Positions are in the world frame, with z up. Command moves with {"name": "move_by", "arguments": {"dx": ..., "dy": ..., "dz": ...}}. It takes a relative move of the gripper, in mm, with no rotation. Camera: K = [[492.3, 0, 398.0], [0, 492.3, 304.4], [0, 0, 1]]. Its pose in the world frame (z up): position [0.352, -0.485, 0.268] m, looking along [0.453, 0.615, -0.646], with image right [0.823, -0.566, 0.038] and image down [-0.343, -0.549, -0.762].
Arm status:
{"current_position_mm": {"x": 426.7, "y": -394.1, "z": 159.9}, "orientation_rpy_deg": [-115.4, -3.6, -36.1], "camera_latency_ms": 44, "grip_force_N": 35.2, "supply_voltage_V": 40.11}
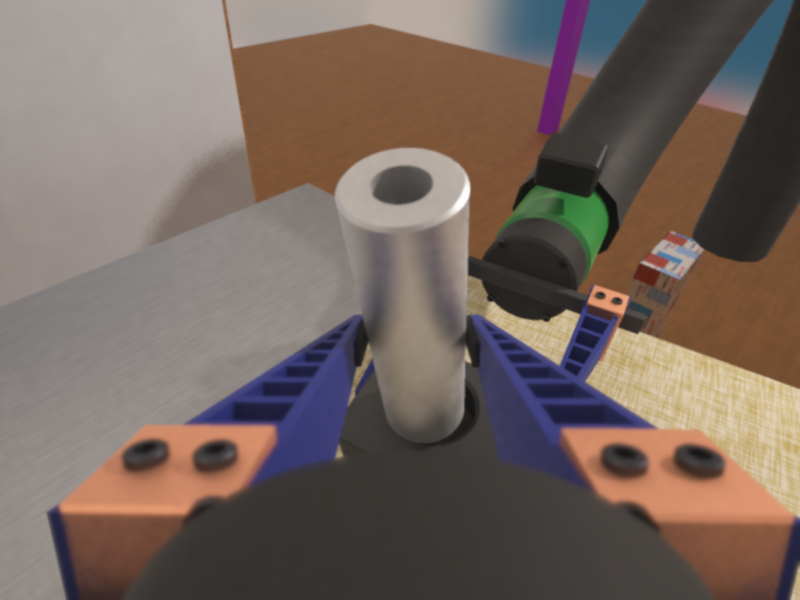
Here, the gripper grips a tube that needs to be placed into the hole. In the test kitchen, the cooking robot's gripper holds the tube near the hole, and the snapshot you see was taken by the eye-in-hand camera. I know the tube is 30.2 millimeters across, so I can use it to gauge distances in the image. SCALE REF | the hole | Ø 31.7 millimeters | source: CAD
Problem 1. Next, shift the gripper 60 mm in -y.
{"name": "move_by", "arguments": {"dx": 0.0, "dy": -60.0, "dz": 0.0}}
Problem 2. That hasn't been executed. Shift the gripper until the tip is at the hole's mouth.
{"name": "move_by", "arguments": {"dx": 4.7, "dy": -0.8, "dz": -1.4}}
